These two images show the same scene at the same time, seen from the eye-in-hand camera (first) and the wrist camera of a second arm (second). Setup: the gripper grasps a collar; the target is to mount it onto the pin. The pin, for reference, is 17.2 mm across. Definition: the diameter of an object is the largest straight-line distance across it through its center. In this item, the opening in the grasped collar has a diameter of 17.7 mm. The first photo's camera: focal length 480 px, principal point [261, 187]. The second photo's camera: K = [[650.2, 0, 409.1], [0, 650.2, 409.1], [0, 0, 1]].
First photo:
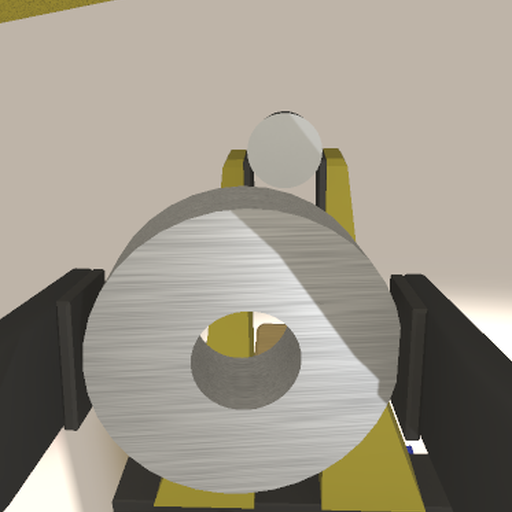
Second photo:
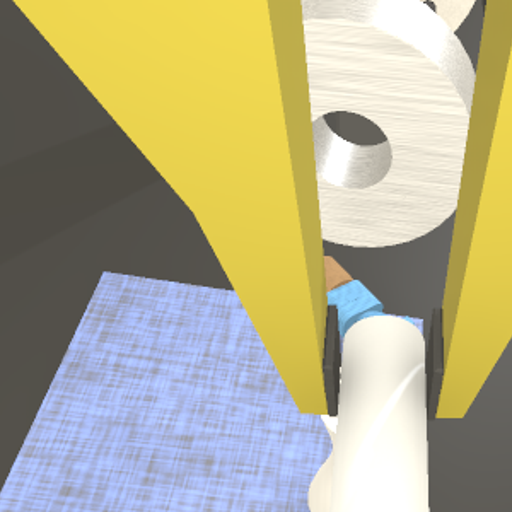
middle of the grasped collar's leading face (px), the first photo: [242, 316]
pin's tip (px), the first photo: [284, 151]
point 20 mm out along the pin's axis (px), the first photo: [284, 157]
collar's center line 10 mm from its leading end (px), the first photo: [245, 345]
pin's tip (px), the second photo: [384, 345]
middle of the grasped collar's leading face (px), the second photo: [348, 152]
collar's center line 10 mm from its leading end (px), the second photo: [356, 122]
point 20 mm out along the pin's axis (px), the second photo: [385, 282]
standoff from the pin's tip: 24.3 mm
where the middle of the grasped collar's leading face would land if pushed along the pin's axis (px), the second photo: [340, 226]
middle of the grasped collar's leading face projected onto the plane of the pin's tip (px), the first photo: [251, 275]
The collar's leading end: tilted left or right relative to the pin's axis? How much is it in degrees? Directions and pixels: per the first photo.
7° left
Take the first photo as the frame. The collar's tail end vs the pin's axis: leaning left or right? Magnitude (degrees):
7° right
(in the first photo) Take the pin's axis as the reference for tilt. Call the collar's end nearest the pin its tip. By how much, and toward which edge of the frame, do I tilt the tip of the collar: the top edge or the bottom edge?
6° toward the bottom edge
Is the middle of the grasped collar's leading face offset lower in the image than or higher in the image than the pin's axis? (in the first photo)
lower
